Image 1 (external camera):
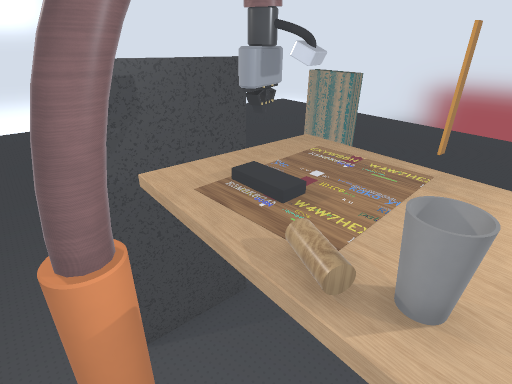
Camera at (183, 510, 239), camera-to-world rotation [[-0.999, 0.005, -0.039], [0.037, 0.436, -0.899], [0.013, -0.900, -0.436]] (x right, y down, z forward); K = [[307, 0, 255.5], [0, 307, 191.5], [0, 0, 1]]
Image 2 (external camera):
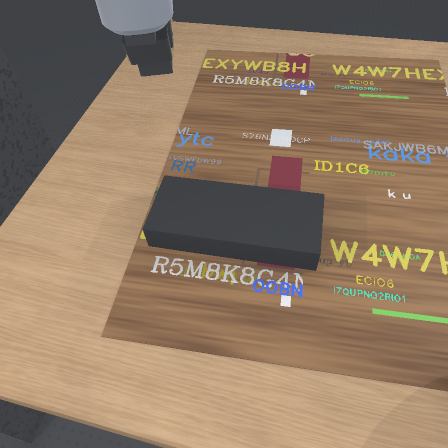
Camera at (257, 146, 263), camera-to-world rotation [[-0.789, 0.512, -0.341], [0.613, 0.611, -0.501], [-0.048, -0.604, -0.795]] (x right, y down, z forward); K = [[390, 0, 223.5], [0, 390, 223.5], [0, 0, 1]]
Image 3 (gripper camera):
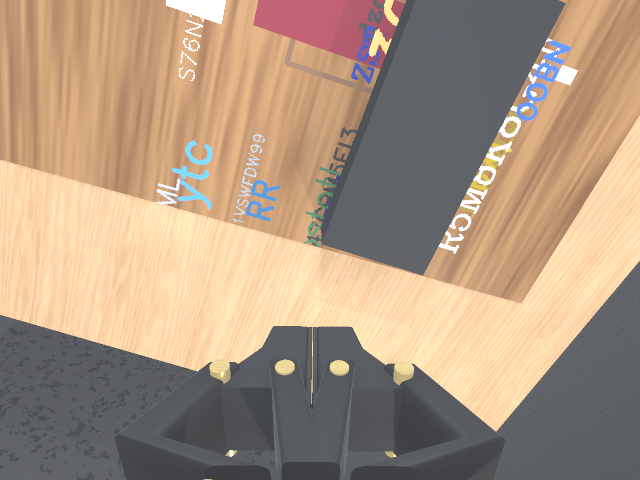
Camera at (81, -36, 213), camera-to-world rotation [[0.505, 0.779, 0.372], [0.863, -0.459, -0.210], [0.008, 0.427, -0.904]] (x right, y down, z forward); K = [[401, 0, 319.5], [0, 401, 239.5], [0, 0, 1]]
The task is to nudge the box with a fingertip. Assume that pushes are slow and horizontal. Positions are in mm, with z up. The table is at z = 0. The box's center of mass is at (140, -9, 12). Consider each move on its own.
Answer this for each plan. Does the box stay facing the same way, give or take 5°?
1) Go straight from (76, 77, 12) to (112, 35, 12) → Yes.
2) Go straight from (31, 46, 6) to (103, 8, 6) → Yes.
